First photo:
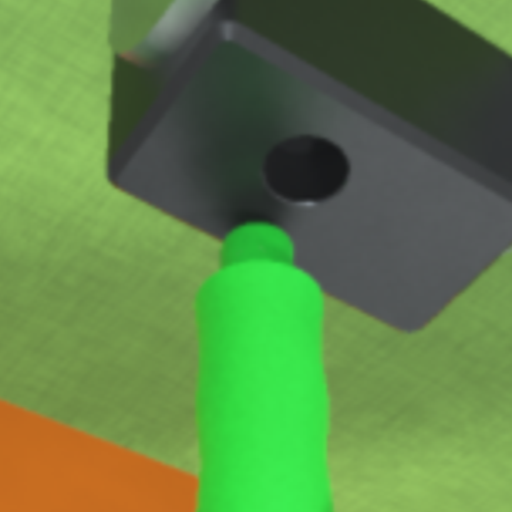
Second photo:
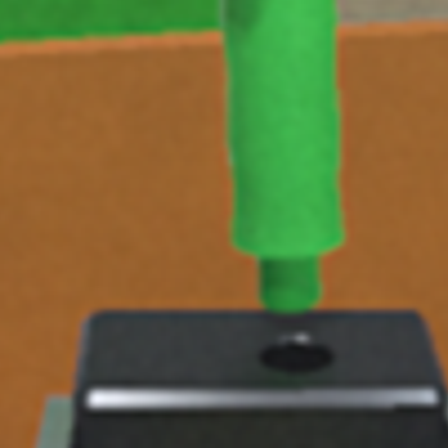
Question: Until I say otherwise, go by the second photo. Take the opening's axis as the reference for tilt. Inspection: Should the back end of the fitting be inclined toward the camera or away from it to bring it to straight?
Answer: The back end should be inclined 3° toward the camera.

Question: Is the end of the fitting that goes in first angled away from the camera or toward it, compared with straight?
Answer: toward

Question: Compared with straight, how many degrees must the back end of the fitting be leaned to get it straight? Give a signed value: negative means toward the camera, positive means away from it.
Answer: -3°

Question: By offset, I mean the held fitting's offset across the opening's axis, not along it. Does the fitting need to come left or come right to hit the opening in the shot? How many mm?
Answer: Right, 0.8 mm

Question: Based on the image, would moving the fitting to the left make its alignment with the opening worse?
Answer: Yes

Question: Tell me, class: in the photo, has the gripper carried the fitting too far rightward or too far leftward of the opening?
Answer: It has carried it too far leftward.

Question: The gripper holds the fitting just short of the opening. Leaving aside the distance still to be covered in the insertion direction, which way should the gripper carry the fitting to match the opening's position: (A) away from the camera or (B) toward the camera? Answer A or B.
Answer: B

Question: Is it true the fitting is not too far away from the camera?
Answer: No

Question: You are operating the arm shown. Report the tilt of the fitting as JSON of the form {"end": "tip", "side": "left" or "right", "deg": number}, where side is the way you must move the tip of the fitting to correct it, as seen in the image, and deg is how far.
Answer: {"end": "tip", "side": "left", "deg": 3}

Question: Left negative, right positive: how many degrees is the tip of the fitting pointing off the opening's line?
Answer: 3°
